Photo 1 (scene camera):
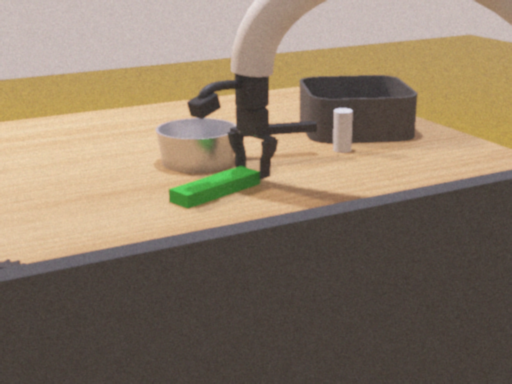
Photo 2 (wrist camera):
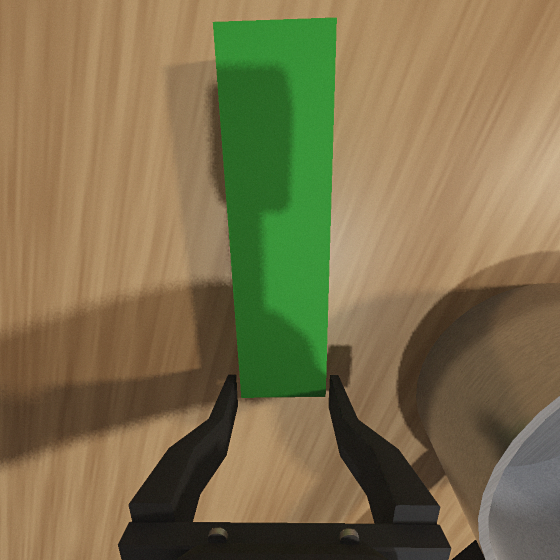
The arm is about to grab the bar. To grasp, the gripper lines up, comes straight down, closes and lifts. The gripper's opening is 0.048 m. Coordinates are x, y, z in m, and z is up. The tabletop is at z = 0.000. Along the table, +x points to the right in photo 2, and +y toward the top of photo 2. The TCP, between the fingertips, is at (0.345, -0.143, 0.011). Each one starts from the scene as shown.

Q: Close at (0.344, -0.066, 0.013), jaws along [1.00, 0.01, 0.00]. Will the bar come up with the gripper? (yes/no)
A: yes

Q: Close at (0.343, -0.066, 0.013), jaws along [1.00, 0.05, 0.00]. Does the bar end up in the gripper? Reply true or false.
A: true

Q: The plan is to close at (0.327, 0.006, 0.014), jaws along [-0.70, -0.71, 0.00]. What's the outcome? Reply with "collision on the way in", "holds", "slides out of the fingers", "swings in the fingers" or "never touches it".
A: slides out of the fingers

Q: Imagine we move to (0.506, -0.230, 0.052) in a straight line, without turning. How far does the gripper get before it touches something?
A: About 0.004 m

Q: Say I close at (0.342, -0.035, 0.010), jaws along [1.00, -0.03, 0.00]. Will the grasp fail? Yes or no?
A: No

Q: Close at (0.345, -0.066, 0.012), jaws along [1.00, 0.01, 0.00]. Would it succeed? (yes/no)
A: yes

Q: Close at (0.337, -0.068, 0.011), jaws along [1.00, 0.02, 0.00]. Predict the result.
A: A finger hits the bar on the way in.

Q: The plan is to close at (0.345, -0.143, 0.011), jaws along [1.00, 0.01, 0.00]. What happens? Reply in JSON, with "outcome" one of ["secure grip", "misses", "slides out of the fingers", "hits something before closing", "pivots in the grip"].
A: {"outcome": "secure grip"}

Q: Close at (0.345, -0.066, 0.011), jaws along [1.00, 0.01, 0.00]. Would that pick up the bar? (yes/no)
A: yes
